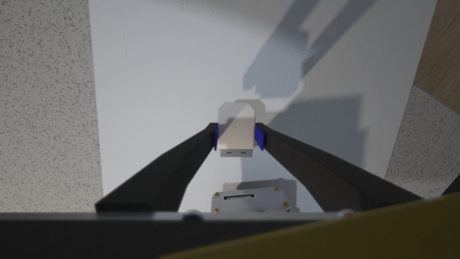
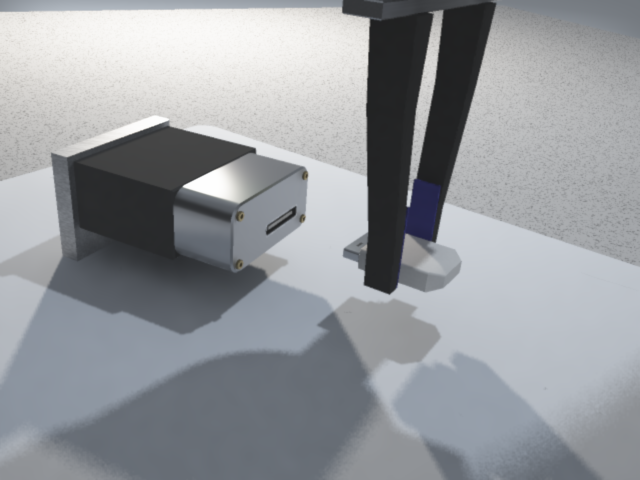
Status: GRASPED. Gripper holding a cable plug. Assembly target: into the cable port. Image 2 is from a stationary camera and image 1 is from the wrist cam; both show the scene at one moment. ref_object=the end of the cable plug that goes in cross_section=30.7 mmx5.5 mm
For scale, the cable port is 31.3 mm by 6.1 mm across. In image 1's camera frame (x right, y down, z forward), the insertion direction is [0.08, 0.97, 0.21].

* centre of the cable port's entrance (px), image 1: (238, 196)
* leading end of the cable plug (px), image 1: (236, 155)
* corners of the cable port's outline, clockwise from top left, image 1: (223, 196), (253, 193), (254, 197), (223, 200)
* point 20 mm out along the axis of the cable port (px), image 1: (237, 178)
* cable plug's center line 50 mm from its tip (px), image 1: (236, 103)
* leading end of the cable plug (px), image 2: (358, 242)
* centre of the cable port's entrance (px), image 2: (281, 220)
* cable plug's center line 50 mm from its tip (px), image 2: (451, 273)
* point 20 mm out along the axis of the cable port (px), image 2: (315, 230)
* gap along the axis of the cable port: 44 mm
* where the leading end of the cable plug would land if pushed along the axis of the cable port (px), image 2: (281, 219)
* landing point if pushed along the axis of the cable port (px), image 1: (238, 196)
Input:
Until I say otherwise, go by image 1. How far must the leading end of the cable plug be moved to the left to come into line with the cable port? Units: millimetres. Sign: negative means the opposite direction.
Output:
0
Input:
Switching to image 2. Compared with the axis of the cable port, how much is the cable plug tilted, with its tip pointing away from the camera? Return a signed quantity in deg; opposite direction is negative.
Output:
4
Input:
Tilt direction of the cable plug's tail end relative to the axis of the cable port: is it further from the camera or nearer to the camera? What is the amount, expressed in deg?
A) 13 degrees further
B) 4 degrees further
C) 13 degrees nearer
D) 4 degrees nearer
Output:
D
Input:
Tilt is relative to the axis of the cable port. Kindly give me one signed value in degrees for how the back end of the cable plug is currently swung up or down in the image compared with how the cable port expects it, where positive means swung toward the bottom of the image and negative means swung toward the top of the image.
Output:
+2°
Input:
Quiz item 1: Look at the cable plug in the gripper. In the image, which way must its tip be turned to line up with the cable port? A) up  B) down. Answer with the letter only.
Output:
B
